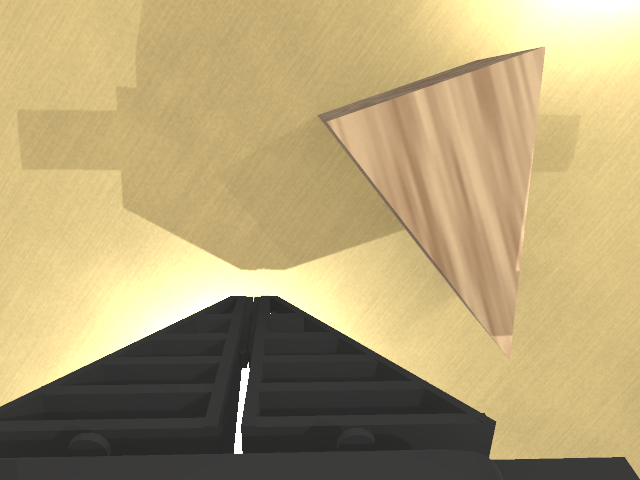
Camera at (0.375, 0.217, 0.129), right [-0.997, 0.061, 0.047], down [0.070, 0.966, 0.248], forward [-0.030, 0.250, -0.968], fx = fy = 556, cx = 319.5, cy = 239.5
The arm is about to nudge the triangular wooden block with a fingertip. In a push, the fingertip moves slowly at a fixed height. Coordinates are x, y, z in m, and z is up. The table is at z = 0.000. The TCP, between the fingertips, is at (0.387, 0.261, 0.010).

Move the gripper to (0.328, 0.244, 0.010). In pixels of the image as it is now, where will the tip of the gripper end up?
(511, 213)

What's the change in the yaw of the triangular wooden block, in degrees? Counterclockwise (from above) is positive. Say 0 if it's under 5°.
48

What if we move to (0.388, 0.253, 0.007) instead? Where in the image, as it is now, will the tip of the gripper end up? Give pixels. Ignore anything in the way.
(249, 263)

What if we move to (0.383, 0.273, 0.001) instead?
(277, 332)

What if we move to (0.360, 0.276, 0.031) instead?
(391, 401)
